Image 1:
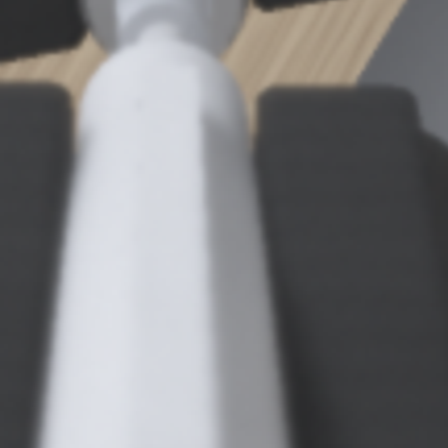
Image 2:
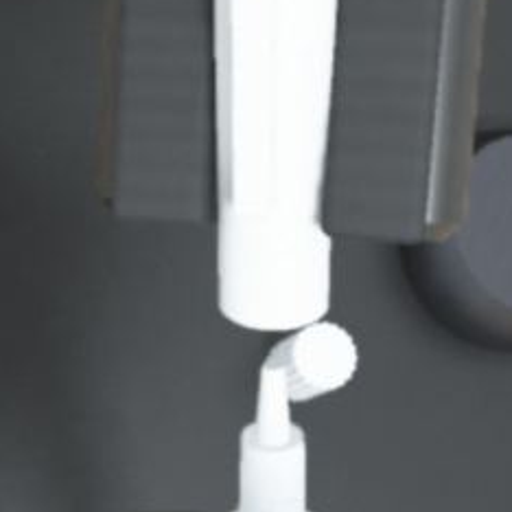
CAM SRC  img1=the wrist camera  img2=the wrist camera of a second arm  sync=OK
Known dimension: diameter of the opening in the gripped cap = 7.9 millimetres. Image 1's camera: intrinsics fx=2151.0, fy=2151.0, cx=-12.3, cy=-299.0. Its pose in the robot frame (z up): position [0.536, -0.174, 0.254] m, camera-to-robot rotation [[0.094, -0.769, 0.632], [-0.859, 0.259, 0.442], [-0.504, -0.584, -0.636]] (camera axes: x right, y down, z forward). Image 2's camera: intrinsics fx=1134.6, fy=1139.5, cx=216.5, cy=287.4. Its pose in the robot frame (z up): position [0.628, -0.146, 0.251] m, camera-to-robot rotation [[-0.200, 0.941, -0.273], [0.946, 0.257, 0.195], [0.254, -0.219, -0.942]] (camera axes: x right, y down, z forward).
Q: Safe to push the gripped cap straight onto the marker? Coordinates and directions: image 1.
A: Yes. It's lined up and straight, so push it straight on.
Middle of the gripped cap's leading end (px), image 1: [163, 119]
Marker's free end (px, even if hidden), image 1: [163, 85]
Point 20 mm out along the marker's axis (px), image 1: [163, 205]
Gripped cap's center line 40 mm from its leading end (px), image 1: [164, 442]
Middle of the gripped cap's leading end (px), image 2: [273, 306]
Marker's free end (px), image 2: [273, 366]
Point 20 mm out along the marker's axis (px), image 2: [274, 167]
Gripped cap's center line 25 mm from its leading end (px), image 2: [274, 40]
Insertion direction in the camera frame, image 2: [0.01, 0.91, 0.41]
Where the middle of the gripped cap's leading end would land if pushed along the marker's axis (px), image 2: [273, 366]
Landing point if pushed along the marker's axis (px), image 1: [163, 85]
